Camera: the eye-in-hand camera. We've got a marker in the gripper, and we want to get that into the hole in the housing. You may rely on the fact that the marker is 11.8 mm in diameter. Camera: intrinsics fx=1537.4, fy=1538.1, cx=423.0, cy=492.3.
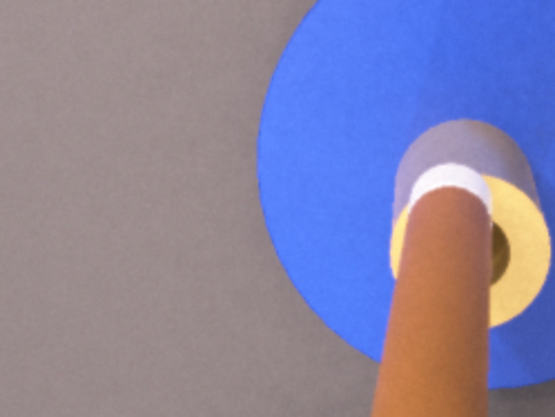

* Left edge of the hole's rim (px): (430, 253)
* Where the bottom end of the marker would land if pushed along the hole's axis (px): (450, 186)
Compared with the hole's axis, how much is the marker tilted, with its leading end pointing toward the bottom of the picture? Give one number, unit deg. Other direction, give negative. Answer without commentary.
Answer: -3
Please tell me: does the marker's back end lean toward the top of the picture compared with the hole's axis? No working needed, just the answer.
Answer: No
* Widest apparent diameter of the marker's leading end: 68 px
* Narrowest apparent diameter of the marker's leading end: 66 px
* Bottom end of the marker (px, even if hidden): (451, 202)
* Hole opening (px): (470, 253)
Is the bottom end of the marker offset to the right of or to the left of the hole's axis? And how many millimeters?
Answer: 3 mm left
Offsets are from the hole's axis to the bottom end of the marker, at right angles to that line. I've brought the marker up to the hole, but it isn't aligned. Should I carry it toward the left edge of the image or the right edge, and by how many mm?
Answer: The right edge, 3 mm
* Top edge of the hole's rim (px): (470, 214)
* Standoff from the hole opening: 10 mm
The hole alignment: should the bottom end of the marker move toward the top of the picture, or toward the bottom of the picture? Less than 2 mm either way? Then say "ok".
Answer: Down
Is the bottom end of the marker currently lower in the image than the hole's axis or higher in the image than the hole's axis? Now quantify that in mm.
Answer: 10 mm higher
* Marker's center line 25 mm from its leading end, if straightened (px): (454, 250)
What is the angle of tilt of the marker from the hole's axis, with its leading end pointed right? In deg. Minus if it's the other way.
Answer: 3
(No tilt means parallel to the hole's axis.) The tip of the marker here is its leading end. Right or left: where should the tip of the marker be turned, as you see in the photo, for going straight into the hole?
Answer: left
